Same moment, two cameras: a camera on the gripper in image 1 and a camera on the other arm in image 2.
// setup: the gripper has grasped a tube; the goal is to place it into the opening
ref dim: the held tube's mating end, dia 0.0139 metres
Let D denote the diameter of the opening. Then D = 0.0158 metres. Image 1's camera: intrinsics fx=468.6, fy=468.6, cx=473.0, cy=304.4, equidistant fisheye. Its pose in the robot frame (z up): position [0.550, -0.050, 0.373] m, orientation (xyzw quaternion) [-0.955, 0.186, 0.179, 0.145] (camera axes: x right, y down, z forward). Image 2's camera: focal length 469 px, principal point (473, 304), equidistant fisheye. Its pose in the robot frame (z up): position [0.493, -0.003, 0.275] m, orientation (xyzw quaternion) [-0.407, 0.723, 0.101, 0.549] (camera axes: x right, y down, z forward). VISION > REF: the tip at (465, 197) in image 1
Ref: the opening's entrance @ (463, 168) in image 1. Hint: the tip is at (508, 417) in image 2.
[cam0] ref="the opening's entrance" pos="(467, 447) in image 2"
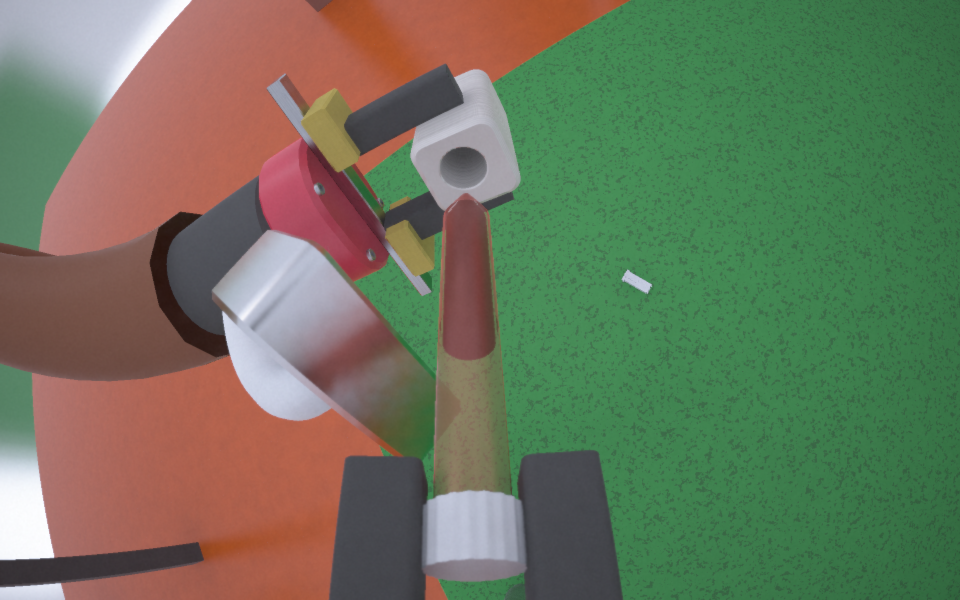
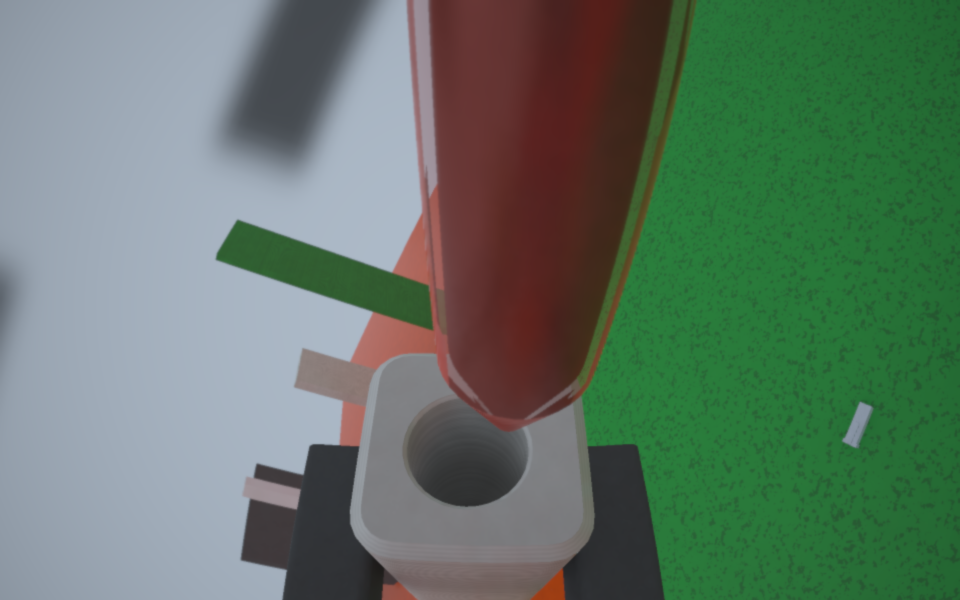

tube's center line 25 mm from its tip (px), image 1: (466, 244)
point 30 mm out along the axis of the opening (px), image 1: (464, 218)
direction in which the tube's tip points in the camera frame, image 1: [-0.02, -0.70, 0.71]
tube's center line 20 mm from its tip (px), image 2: (524, 286)
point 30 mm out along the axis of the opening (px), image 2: (463, 281)
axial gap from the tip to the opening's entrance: 1.1 cm
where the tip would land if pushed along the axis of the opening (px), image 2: (503, 457)
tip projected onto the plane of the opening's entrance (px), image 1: (465, 181)
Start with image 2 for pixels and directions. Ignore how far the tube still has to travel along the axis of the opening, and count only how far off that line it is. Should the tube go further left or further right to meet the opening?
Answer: left
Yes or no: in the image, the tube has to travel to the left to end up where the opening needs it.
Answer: Yes
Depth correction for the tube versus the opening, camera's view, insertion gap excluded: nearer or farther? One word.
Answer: farther
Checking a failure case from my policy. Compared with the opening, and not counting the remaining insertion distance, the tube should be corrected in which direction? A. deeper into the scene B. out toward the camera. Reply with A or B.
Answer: A
